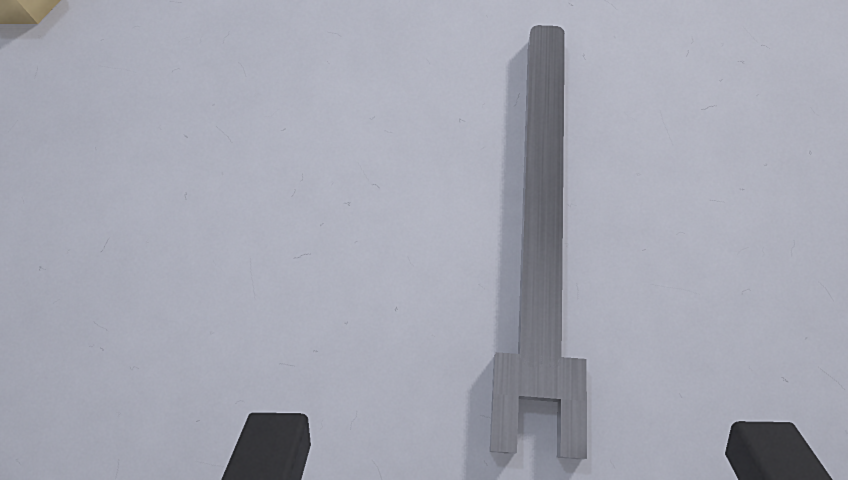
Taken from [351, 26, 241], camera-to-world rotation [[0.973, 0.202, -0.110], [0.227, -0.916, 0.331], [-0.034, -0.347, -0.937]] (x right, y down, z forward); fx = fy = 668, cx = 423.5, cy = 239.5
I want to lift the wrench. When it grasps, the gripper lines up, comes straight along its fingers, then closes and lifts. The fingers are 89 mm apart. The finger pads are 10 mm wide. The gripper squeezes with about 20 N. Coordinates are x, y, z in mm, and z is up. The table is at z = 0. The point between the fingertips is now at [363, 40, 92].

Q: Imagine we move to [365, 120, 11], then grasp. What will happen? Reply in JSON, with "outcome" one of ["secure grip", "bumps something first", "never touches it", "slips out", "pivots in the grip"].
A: {"outcome": "slips out"}
